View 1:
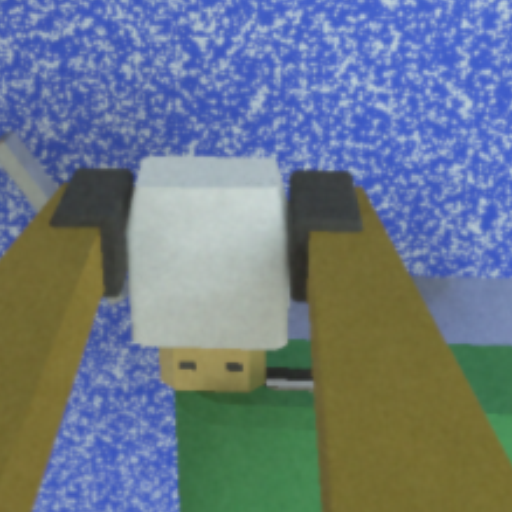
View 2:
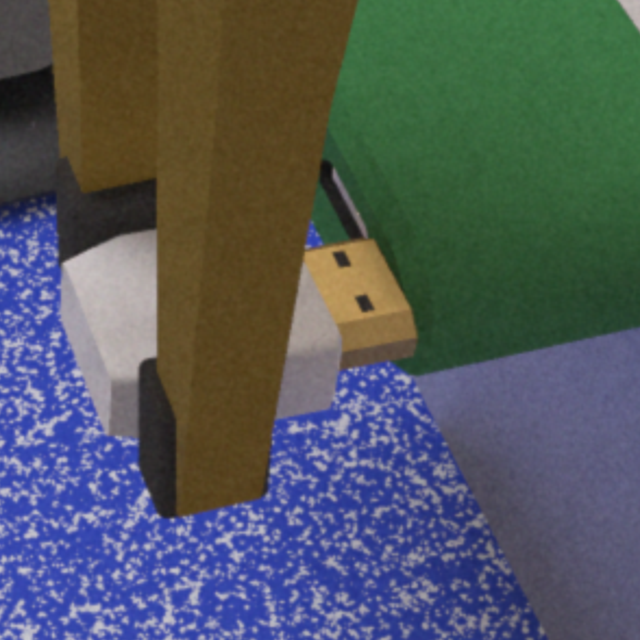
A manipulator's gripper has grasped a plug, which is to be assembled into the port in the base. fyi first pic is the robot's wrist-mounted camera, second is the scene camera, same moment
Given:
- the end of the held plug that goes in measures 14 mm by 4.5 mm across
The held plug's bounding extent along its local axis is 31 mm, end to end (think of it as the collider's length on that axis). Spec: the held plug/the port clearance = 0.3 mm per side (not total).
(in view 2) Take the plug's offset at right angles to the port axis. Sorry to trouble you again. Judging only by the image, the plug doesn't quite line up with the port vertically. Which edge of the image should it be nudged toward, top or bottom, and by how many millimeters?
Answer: Top, 9 mm
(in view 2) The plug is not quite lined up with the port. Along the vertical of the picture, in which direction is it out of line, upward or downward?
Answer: Downward
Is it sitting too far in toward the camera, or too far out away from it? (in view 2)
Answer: Too far in toward the camera
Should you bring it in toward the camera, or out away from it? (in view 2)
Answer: Out away from it
